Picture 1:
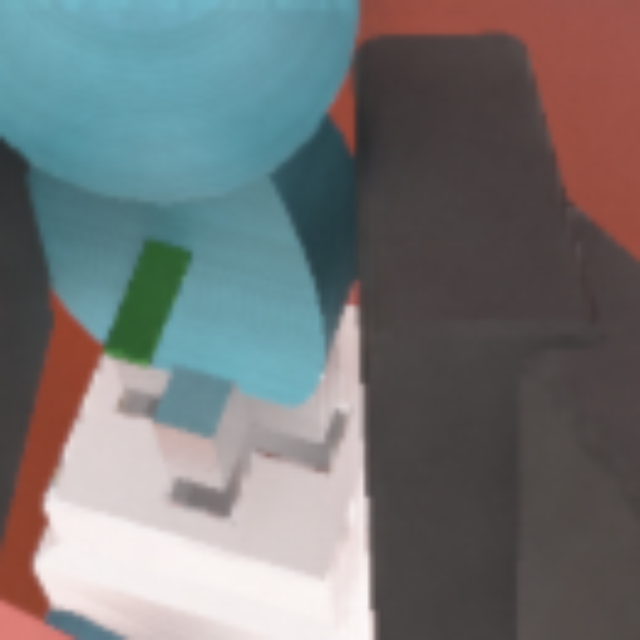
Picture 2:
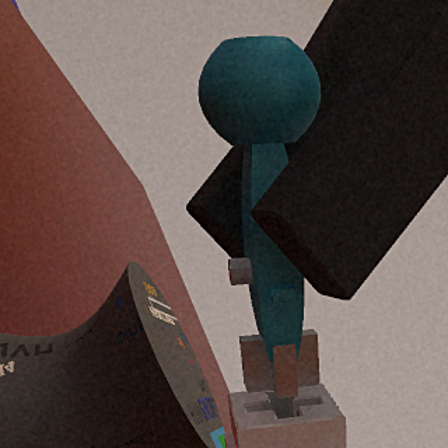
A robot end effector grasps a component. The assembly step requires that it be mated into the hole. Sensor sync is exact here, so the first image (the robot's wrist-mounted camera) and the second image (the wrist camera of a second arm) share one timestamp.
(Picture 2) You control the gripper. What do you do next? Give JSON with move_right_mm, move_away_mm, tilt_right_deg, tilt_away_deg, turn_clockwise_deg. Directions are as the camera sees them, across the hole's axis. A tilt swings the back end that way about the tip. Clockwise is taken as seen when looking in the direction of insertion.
{"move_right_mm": 0.0, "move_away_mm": -0.1, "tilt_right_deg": 0, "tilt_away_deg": 0, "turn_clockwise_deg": 0}
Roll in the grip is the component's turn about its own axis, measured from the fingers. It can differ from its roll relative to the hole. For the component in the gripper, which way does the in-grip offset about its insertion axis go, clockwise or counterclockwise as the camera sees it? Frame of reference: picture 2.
clockwise
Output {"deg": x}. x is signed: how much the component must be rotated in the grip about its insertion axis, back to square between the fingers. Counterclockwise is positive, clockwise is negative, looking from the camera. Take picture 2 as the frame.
{"deg": 19}
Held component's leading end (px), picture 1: (232, 389)
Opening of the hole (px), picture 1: (234, 408)
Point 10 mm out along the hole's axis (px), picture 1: (221, 345)
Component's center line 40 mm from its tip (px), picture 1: (168, 63)
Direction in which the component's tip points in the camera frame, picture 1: [0.03, 0.47, 0.88]
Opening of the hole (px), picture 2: (283, 403)
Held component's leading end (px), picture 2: (282, 385)
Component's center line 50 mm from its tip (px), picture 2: (256, 48)
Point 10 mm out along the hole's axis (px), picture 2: (279, 349)
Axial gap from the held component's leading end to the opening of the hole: 0.0033 m
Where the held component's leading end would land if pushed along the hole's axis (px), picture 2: (283, 403)
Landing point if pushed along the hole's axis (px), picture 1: (235, 409)
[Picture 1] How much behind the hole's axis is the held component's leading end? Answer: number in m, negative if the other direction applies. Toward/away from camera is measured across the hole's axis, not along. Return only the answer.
-0.0001
